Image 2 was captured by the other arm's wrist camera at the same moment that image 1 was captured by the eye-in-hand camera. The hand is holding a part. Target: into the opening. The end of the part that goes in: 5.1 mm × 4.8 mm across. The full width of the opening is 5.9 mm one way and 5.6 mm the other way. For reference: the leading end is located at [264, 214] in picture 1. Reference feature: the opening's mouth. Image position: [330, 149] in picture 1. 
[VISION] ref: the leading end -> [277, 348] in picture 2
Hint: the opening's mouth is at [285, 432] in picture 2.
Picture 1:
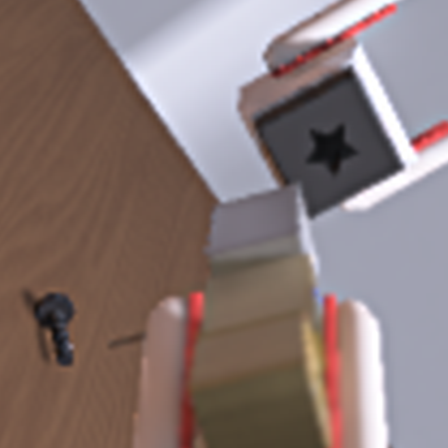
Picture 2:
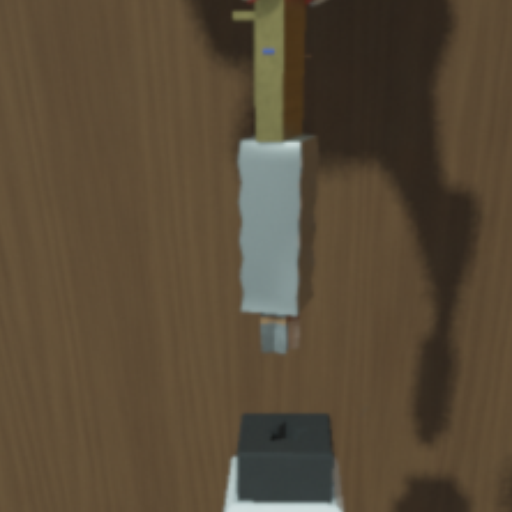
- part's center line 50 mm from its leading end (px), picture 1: [260, 404]
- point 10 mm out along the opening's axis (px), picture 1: [335, 169]
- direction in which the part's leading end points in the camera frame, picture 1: [0.05, -0.34, 0.94]
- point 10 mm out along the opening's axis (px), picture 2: [286, 352]
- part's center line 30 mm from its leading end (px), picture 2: [280, 56]
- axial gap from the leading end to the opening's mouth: 7.6 mm
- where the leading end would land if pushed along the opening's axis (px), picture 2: [277, 404]
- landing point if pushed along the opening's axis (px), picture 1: [264, 197]

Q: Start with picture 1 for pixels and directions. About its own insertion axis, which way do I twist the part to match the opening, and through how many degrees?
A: Counterclockwise, through 14 degrees.

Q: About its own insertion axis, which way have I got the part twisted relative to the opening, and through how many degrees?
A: Clockwise, through 14 degrees.

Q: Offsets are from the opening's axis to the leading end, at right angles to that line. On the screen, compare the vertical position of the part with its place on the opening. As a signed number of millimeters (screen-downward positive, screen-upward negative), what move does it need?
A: -5.1 mm

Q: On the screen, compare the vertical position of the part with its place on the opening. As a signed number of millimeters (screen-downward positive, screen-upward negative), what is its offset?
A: +5.1 mm

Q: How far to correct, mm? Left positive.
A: -6.7 mm

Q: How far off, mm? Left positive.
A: 6.7 mm
